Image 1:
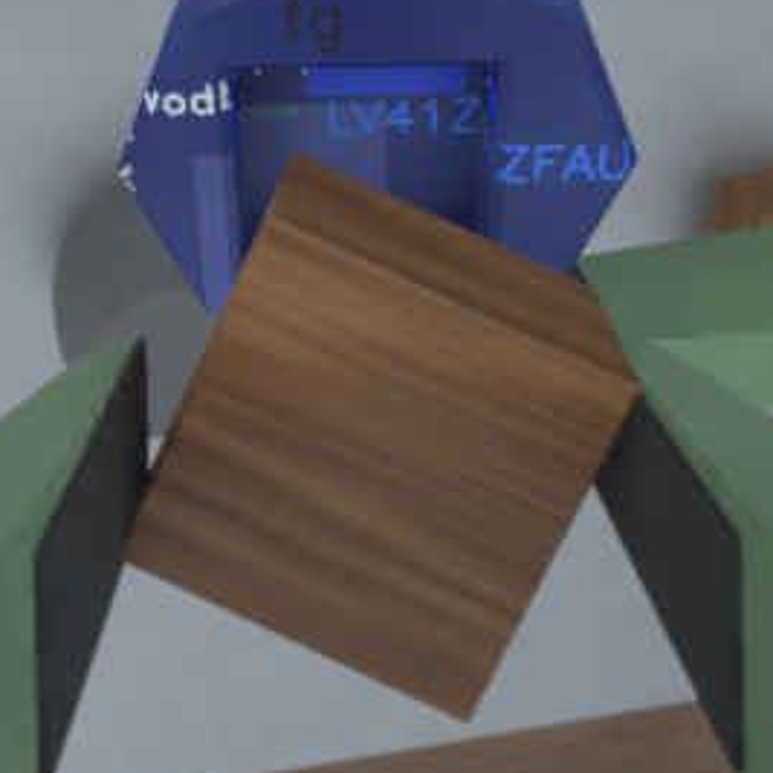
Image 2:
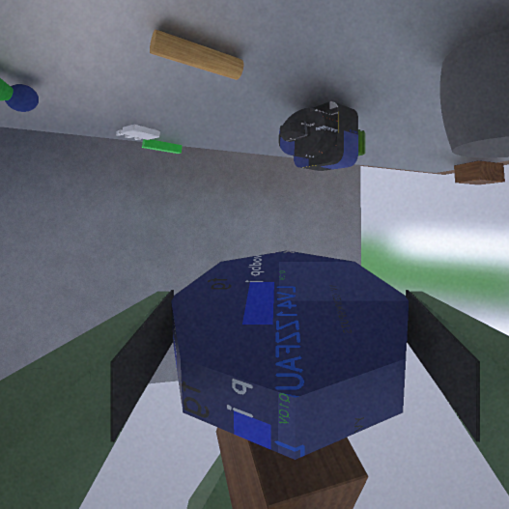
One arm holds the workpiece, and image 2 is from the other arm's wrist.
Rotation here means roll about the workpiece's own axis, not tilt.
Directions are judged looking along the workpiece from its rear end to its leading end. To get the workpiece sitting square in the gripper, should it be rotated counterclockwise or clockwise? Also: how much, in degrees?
25 degrees counterclockwise

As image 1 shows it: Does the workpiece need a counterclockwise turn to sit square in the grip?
yes

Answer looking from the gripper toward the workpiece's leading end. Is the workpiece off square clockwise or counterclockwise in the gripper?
clockwise
